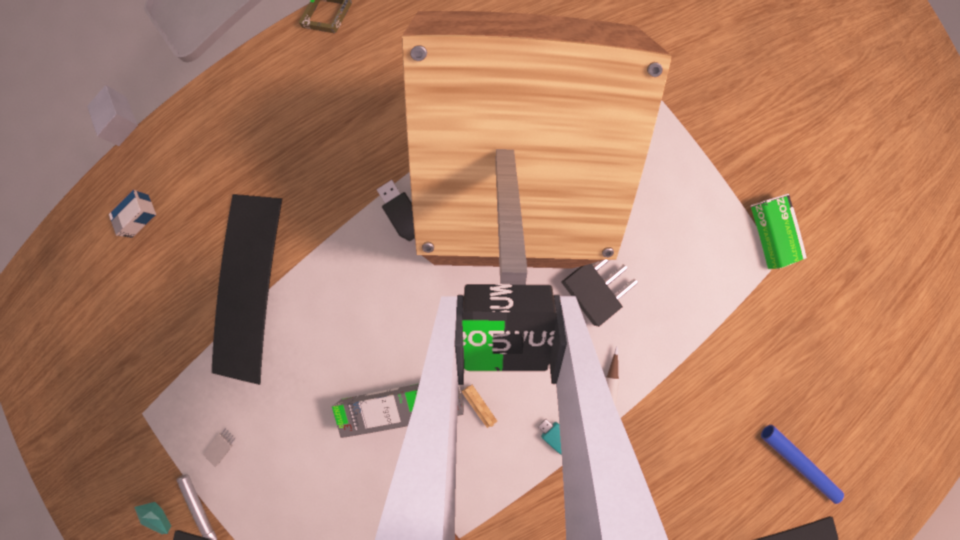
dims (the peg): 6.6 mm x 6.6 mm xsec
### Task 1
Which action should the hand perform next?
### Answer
Tilt the held piece's back end 6° to the far side, pivoting on its leading end. Move the held piece 2.1 mm right. Then slide it straight on.
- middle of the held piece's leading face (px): (507, 315)
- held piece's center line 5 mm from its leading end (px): (507, 330)
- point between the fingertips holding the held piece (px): (507, 316)
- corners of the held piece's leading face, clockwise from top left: (464, 283), (552, 283), (544, 343), (466, 342)
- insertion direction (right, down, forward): [0.00, -0.70, 0.71]
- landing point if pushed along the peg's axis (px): (505, 281)
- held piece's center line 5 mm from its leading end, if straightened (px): (507, 331)
